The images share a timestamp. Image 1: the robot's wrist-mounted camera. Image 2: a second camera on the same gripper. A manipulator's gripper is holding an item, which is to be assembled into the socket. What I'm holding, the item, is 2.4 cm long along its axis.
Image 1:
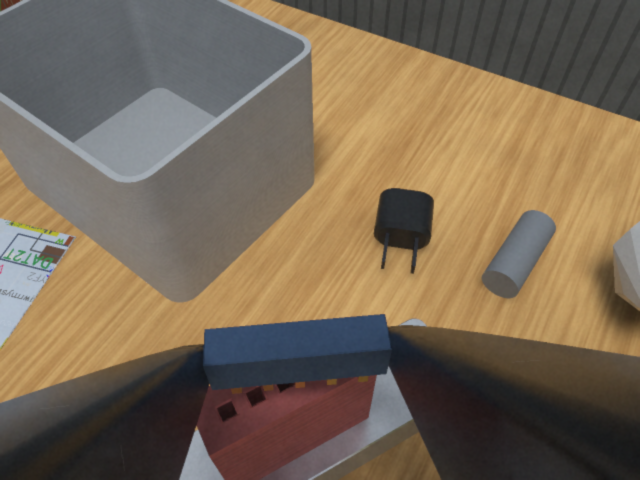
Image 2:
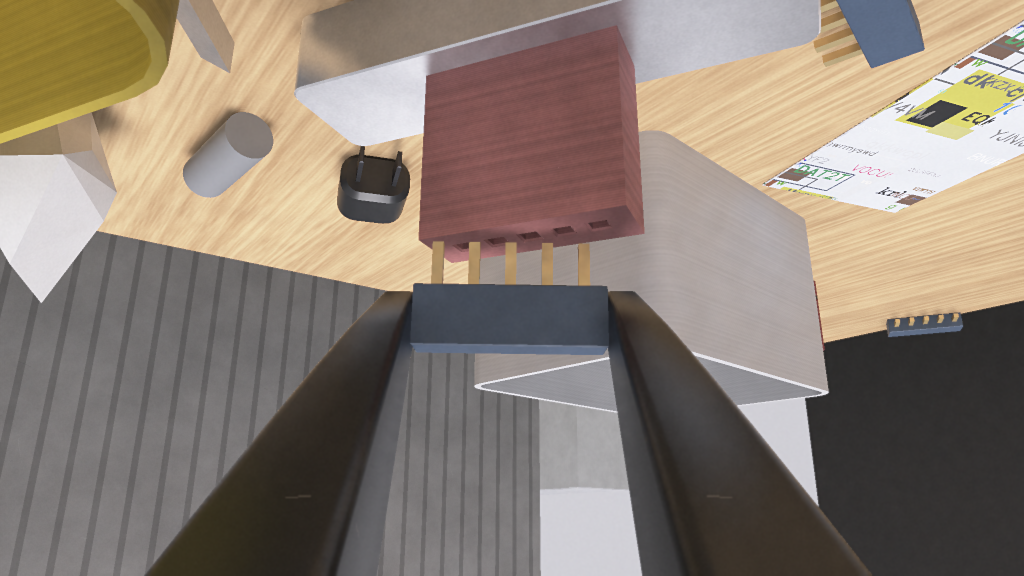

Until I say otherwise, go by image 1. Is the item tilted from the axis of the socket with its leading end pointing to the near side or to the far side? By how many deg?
near side, 2°
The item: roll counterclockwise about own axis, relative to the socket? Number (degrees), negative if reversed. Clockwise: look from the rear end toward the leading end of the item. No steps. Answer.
-23
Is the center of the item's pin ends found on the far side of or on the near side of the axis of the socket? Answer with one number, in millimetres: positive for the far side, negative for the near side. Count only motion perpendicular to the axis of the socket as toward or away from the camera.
-2
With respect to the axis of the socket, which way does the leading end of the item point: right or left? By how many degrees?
left, 1°
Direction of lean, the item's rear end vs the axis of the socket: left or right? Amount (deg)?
right, 1°
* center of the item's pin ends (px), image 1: [300, 383]
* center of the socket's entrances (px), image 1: [283, 381]
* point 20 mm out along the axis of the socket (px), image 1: [278, 348]
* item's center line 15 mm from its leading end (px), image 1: [298, 356]
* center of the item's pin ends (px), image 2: [511, 244]
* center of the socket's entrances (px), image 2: [530, 237]
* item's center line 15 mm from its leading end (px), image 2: [510, 310]
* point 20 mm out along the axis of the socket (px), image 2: [530, 322]
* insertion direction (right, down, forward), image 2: [0.00, -0.95, 0.31]
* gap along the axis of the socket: 3 mm
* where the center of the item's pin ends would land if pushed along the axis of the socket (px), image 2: [511, 233]
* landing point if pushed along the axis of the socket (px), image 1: [300, 386]
